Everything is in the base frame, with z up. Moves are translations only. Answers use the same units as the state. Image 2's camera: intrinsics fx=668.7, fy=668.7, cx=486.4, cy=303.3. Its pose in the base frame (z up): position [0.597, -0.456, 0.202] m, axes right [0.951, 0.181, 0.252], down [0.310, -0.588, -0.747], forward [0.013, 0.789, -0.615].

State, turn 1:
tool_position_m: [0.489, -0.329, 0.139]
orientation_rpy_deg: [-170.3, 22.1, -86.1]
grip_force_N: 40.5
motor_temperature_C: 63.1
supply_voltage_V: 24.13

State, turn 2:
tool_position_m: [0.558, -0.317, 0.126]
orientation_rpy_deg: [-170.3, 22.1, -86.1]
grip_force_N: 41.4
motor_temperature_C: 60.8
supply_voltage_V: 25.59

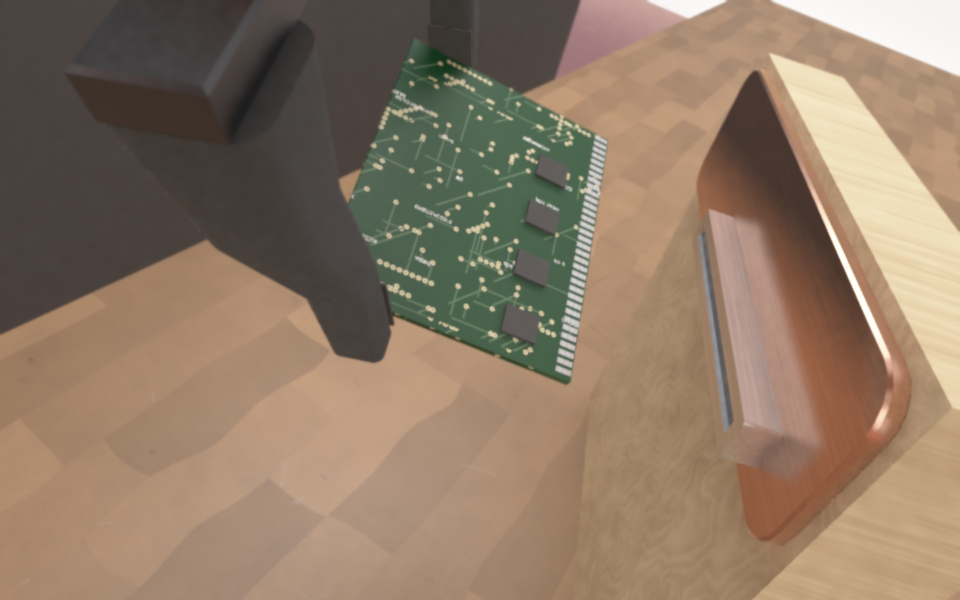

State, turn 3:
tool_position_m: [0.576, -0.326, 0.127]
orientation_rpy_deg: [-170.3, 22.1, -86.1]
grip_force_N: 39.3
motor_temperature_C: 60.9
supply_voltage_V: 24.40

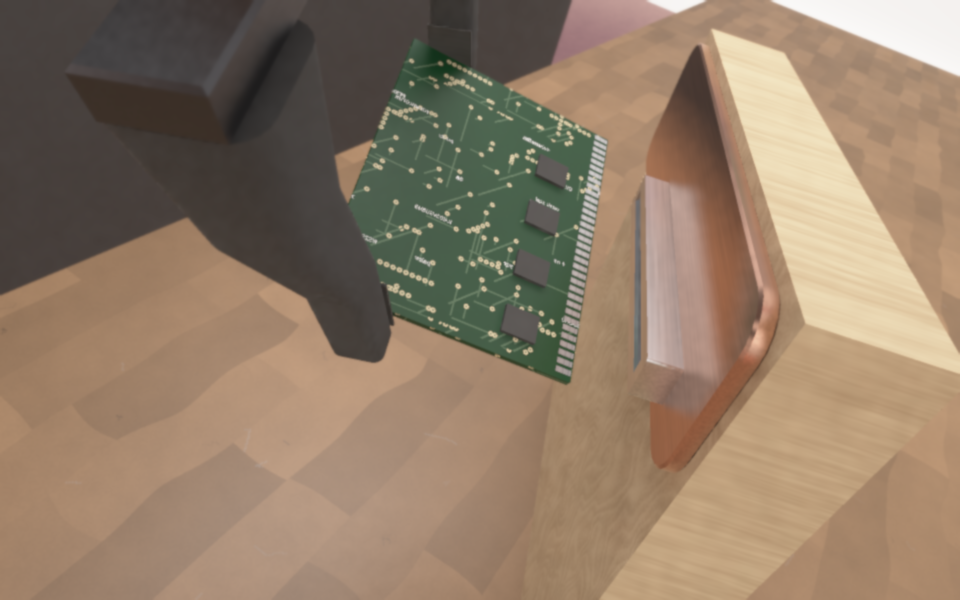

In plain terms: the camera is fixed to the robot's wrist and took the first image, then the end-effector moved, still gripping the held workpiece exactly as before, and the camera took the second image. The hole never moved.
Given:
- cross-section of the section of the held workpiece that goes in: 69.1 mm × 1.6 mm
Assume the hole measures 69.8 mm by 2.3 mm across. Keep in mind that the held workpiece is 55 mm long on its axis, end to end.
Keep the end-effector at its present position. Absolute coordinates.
[0.576, -0.326, 0.127]
